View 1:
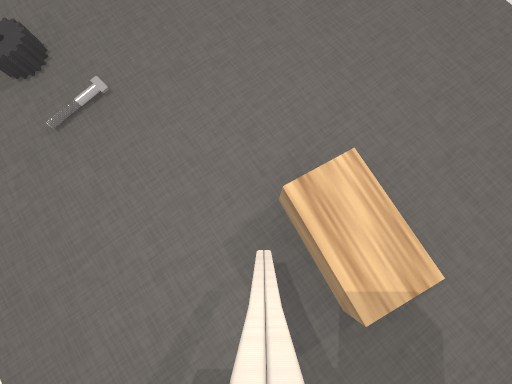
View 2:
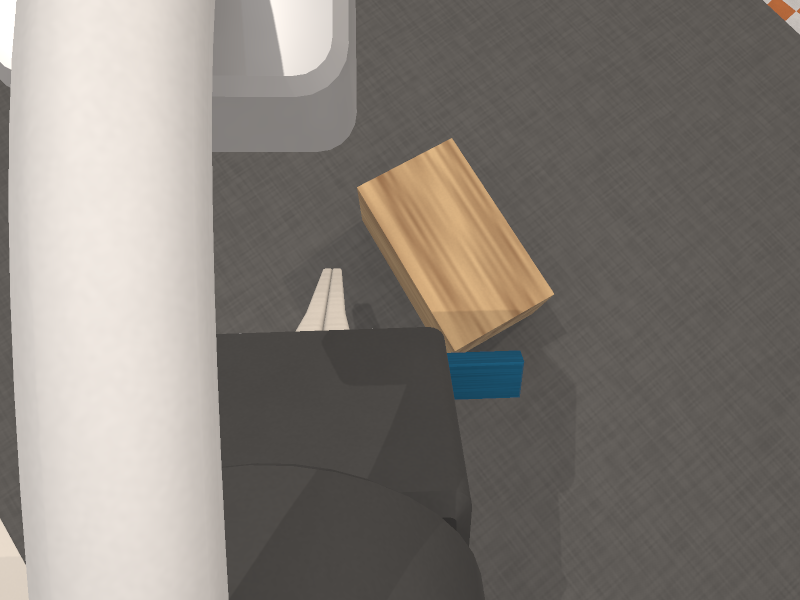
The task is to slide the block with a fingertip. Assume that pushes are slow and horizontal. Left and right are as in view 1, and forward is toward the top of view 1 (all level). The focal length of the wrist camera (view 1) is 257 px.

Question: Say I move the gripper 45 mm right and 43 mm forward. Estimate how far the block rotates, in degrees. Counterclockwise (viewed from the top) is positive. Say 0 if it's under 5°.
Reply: -46

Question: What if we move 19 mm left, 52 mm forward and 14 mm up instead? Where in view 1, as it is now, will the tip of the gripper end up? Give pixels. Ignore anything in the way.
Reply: (223, 140)

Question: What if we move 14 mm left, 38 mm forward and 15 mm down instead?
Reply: (238, 184)
